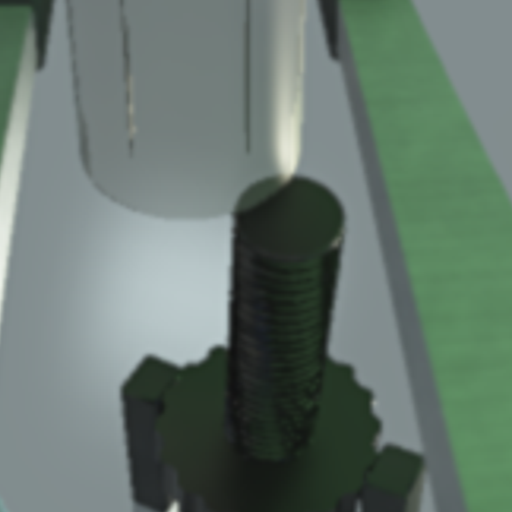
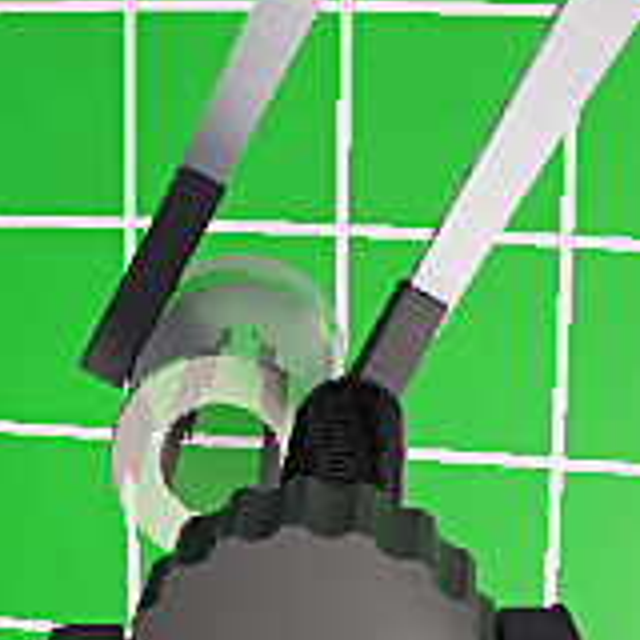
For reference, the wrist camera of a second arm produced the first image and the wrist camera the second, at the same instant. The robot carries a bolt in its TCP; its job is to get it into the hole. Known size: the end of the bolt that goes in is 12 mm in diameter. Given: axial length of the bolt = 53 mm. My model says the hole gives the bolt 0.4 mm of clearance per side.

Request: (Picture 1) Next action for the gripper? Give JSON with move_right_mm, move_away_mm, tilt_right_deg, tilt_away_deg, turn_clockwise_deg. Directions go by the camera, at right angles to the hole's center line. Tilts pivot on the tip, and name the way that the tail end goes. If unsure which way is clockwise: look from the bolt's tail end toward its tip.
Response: {"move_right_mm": -10.4, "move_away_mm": 9.5, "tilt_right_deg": 2, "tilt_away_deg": -6, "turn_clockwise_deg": 0}
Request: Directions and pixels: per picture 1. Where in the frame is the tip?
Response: [289, 214]
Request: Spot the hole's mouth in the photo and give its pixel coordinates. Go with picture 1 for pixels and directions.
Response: [189, 145]
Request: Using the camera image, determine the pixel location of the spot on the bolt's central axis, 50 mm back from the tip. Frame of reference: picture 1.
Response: [267, 448]
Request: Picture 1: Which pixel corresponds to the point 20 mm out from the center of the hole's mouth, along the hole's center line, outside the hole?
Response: [193, 270]
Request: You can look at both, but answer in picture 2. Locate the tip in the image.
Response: [351, 427]
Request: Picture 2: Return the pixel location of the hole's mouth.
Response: [220, 461]
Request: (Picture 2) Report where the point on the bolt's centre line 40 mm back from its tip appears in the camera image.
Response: [321, 617]
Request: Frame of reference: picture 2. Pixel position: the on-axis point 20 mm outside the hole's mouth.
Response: [208, 531]
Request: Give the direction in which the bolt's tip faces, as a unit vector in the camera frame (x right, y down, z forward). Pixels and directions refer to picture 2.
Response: [0.05, -0.42, 0.91]
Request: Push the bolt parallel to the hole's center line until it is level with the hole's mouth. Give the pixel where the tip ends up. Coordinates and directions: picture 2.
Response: [351, 424]
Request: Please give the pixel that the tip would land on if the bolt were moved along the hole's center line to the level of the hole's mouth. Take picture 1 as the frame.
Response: [289, 206]
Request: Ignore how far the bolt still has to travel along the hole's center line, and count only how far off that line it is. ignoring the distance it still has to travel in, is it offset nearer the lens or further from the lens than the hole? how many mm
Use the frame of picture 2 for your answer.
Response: nearer the lens, 5 mm
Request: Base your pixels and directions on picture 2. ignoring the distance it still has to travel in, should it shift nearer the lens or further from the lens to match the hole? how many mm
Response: further from the lens, 5 mm
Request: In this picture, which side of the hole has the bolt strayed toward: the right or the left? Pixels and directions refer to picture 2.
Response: It has strayed toward the right.
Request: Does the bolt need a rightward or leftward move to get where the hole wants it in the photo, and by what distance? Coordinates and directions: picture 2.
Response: Leftward, 13 mm
